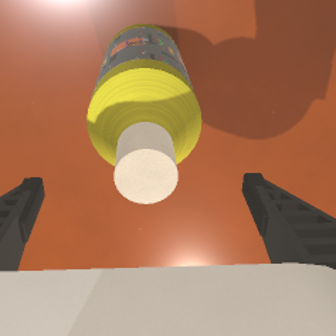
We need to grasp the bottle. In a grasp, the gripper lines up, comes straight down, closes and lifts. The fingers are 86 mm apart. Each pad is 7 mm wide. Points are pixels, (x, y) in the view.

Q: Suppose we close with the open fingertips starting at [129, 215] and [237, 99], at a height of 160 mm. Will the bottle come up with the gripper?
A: No.
